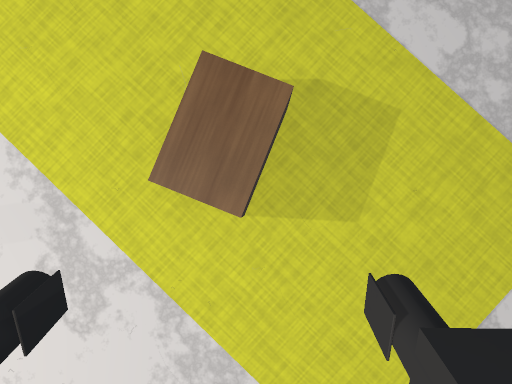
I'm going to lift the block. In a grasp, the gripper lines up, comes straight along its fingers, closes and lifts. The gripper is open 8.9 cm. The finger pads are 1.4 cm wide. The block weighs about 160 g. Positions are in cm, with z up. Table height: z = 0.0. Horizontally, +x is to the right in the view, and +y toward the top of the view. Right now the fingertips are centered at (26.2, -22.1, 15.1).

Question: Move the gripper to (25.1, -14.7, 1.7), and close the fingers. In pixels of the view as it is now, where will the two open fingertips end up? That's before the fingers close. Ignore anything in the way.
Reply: (164, 139) and (286, 140)

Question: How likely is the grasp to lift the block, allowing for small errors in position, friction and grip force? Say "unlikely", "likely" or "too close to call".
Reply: likely

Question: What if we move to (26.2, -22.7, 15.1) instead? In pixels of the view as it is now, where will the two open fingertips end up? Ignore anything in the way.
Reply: (63, 309) and (366, 312)

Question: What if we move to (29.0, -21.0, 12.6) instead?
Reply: (179, 241) and (416, 243)

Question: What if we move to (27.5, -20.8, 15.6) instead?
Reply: (102, 246) and (416, 249)

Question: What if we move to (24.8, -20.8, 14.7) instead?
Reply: (30, 244) and (316, 246)

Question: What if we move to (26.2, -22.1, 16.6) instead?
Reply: (28, 305) and (385, 308)

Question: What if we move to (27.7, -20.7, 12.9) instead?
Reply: (143, 235) and (386, 237)

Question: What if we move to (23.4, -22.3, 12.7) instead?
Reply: (30, 277) and (269, 279)

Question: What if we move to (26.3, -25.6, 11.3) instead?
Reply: (122, 352) and (339, 355)
